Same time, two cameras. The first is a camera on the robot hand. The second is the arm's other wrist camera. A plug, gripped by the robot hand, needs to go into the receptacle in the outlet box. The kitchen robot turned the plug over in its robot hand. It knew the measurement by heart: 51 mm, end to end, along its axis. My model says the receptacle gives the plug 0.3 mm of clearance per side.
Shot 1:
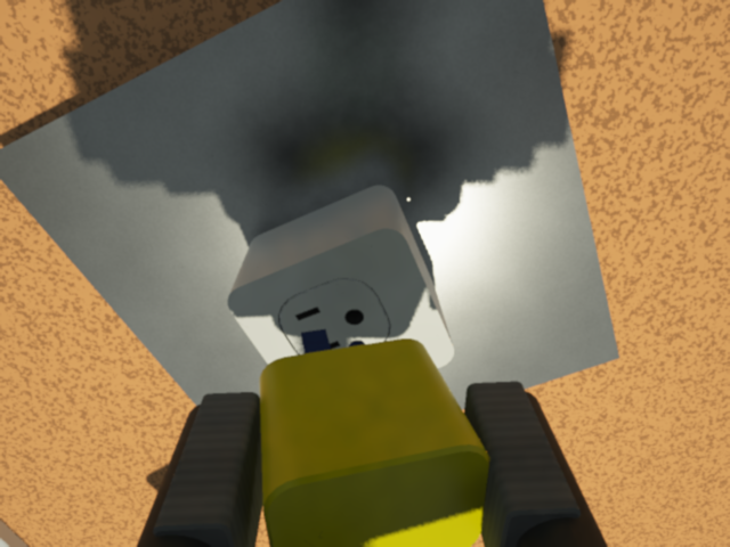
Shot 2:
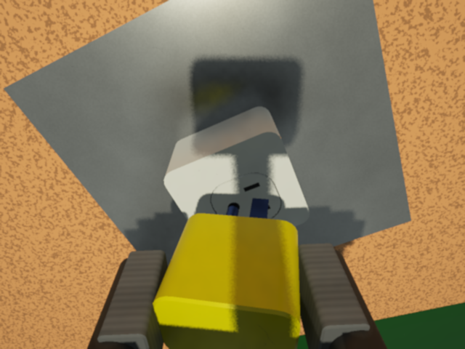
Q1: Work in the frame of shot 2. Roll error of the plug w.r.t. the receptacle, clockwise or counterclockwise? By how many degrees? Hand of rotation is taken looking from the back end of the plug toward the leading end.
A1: 22.3 degrees clockwise

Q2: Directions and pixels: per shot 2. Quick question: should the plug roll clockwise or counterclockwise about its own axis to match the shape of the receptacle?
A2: counterclockwise

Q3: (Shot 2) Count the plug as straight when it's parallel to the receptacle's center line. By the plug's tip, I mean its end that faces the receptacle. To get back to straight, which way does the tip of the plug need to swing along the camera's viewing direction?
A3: Away from the camera

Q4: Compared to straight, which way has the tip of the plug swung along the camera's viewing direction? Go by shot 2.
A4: Toward the camera

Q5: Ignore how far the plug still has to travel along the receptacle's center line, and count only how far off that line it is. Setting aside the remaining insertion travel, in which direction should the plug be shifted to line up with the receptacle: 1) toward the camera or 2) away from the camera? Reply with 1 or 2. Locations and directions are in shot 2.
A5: 2

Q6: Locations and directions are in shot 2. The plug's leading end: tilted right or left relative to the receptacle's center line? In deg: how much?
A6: 11.2 degrees right
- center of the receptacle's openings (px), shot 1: (334, 324)
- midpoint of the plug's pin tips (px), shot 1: (334, 349)
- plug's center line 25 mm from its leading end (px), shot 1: (353, 415)
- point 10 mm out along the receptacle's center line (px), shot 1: (333, 347)
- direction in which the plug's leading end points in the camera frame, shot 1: [-0.22, -0.42, 0.88]
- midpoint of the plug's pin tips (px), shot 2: (247, 211)
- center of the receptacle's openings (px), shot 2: (246, 202)
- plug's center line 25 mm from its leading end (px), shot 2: (238, 259)
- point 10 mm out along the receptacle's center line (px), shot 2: (248, 217)
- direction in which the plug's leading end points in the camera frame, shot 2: [0.16, -0.55, 0.82]
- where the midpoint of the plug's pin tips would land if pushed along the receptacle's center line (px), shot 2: (246, 199)
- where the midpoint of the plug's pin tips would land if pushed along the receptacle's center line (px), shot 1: (335, 330)
